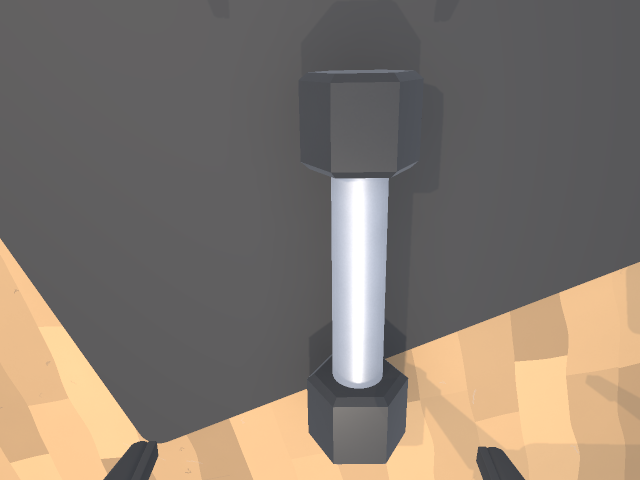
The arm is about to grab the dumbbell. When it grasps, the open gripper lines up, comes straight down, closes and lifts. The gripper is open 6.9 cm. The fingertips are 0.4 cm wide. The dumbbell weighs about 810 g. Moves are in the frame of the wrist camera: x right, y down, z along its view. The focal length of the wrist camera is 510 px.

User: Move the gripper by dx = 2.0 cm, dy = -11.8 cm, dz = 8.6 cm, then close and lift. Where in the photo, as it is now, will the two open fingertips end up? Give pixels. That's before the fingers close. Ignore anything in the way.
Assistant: [281, 50] and [460, 53]

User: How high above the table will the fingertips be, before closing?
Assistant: 2.0 cm

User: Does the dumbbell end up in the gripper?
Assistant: No.
